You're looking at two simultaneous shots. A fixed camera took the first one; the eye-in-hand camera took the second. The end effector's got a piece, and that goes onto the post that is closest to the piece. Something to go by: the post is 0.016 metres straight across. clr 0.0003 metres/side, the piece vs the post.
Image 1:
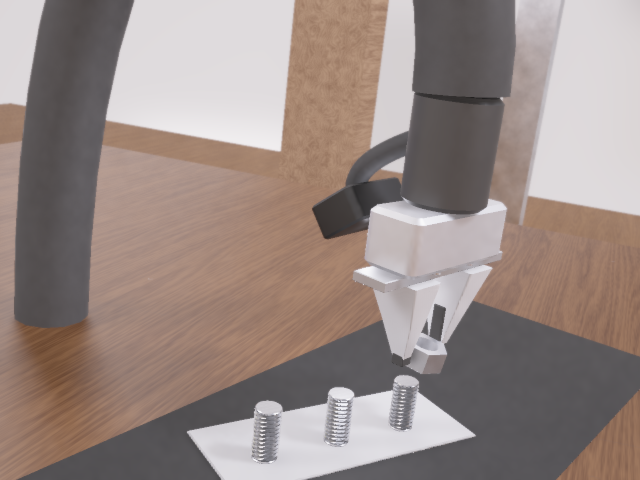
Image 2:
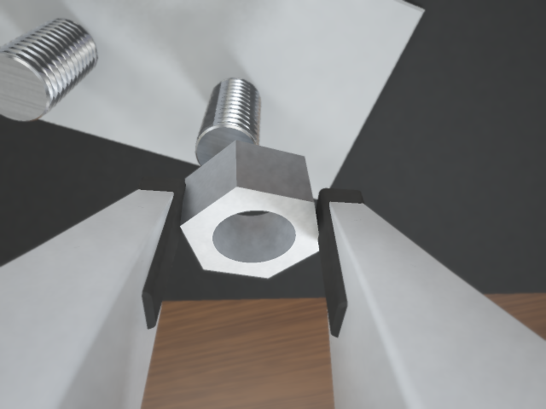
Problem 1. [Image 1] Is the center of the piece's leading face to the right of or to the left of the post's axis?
Right
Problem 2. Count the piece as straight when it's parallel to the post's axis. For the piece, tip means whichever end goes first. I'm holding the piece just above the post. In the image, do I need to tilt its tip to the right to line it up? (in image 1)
Yes
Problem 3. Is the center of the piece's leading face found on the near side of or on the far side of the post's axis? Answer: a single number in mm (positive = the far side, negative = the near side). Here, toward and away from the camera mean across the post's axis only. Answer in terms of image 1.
4.2
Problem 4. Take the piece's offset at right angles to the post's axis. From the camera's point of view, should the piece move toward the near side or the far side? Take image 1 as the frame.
Toward the near side.
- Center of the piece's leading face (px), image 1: (418, 362)
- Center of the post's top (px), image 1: (406, 380)
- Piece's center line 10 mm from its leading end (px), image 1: (423, 348)
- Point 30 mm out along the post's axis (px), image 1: (413, 336)
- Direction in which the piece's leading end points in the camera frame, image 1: [-0.27, 0.91, 0.32]
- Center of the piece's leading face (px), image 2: (251, 191)
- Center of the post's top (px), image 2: (226, 154)
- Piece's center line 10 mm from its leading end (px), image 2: (253, 224)
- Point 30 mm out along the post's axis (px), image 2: (212, 237)
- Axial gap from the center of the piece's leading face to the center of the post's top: 11.5 mm
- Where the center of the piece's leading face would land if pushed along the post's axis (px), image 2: (253, 164)
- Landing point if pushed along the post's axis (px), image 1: (416, 379)
